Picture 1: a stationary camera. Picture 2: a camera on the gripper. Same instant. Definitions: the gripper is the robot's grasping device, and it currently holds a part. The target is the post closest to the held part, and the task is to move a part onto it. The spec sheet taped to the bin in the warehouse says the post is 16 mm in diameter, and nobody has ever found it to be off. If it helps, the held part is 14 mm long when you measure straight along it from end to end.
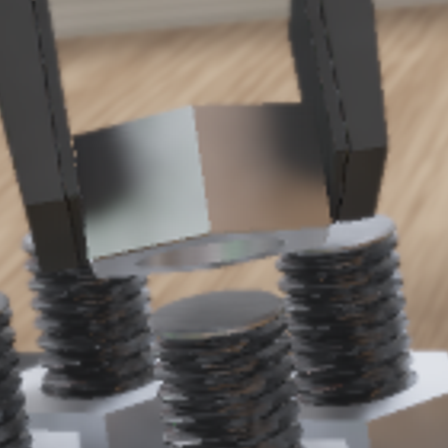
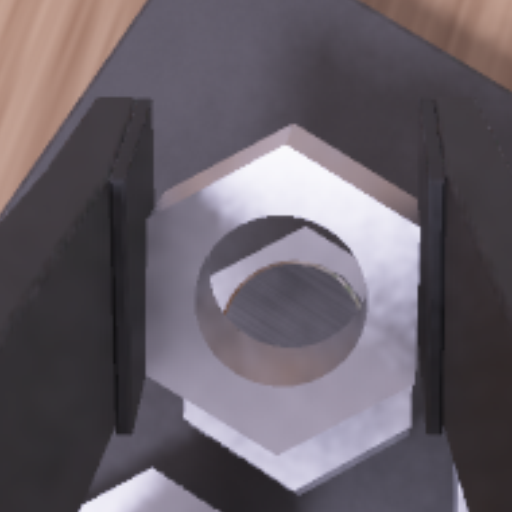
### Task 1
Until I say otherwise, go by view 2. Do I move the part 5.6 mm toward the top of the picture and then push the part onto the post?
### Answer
Not yet. That move goes the wrong way. Swing the part's top 22° toward the top of the picture, pivoting on its leading end. Move the part 5.6 mm toward the bottom of the picture. Then guide it straight on.
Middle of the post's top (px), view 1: (215, 308)
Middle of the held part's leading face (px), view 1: (211, 253)
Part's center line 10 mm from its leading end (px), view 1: (198, 163)
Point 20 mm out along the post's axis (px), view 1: (191, 133)
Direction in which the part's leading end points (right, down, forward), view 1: [0.15, 0.97, -0.16]
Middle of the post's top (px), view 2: (292, 333)
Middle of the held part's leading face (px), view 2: (289, 268)
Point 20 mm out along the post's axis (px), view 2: (284, 307)
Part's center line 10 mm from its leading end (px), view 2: (283, 291)
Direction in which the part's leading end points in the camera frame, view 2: [0.03, -0.05, 1.00]
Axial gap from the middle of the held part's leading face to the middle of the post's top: 7.8 mm
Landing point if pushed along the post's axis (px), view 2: (292, 279)
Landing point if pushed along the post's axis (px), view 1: (220, 322)
